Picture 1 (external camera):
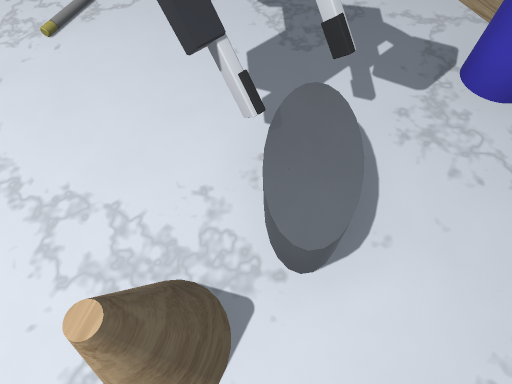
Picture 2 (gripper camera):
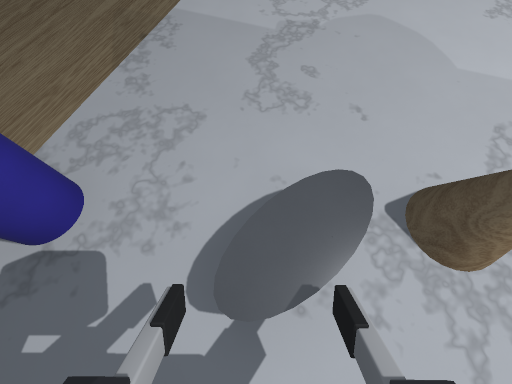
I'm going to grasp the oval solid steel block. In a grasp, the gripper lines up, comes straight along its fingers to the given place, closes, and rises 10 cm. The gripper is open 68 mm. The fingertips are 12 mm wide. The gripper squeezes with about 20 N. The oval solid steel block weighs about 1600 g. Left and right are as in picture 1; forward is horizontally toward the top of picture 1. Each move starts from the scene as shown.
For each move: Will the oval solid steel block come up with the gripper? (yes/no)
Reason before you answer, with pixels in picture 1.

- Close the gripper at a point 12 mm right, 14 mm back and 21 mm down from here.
Open fingertips: (280, 153) and (355, 98)
Their height above the table: 33 mm
Way in: a finger hits the oval solid steel block at (267, 135).
Answer: no

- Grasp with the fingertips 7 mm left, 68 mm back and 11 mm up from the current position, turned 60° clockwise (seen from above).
Open fingertips: (231, 147) and (378, 185)
Their height above the table: 65 mm
Way in: clear.
Between the pads: nothing. They close 28 mm short of it.
Answer: no
